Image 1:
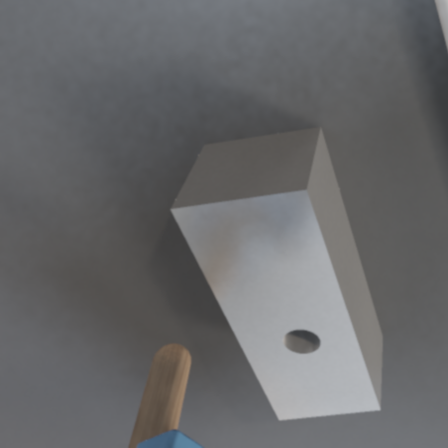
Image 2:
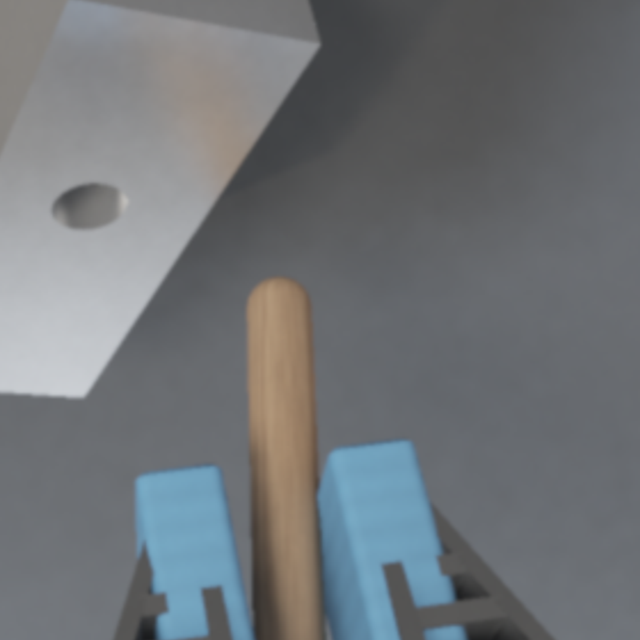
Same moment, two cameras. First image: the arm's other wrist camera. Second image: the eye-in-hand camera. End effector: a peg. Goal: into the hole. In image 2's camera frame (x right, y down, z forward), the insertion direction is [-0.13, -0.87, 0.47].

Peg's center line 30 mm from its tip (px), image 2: (288, 596)
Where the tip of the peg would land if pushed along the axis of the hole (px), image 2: (273, 262)
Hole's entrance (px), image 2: (89, 207)
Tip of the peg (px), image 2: (278, 282)
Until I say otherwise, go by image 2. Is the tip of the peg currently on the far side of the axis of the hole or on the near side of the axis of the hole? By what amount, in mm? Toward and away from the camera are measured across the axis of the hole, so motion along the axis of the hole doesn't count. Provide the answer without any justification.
Far side, 13.7 mm
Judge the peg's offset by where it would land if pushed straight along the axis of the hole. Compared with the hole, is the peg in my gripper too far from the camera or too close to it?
It's too far from the camera.
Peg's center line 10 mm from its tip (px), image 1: (162, 401)
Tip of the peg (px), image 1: (174, 348)
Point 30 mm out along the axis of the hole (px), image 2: (141, 540)
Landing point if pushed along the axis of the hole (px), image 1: (179, 337)
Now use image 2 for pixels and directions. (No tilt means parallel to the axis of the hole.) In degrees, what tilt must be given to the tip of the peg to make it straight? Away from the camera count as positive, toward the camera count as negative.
-2.3°
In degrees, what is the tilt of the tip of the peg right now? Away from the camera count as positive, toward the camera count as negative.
+2.3°
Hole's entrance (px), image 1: (301, 341)
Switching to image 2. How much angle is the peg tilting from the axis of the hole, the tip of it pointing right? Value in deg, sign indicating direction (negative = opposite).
9.5
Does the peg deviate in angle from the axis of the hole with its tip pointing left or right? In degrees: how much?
Right, 9.5°
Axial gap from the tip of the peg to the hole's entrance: 2.2 mm
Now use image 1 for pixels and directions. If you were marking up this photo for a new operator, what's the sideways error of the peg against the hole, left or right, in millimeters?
Left, 19.4 mm
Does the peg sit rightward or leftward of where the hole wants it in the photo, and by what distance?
Leftward, 19.4 mm
